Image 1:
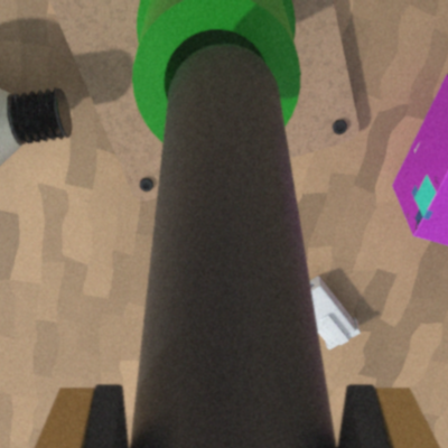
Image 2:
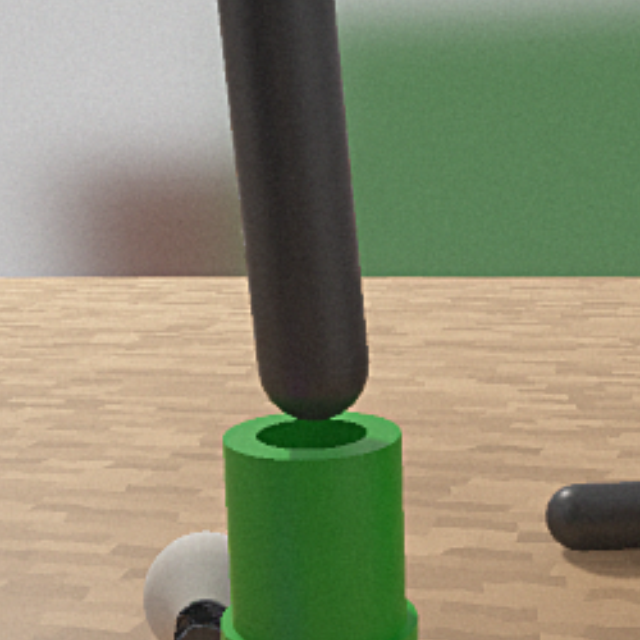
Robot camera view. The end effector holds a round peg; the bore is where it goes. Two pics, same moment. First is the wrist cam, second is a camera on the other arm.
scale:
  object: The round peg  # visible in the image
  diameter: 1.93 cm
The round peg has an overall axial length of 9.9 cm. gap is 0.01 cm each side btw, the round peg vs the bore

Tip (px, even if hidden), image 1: [223, 81]
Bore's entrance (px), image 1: [216, 84]
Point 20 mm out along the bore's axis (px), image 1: [217, 126]
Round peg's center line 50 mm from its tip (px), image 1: [227, 237]
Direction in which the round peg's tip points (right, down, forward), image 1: [0.00, -0.66, 0.75]
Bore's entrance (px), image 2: [311, 433]
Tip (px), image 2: [318, 418]
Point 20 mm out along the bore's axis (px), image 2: [307, 321]
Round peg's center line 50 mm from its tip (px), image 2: [289, 128]
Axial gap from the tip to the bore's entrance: 3 mm
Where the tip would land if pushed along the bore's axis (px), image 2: [319, 435]
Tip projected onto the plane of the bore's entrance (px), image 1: [223, 76]

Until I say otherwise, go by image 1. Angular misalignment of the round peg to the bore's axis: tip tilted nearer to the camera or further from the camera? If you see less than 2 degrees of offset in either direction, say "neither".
Nearer

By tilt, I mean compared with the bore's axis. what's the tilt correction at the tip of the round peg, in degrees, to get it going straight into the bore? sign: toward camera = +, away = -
-3.5°

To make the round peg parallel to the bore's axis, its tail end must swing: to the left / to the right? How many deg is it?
Right, 0.1 degrees

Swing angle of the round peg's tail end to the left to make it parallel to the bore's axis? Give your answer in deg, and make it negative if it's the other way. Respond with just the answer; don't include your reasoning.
-0.1

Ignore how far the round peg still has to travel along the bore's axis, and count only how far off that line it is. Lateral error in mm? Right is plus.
1 mm

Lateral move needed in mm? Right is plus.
-1 mm

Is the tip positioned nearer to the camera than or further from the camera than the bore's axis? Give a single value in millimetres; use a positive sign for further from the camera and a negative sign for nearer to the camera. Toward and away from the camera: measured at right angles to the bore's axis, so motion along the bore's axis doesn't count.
-1

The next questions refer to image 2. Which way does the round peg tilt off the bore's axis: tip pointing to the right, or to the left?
Right
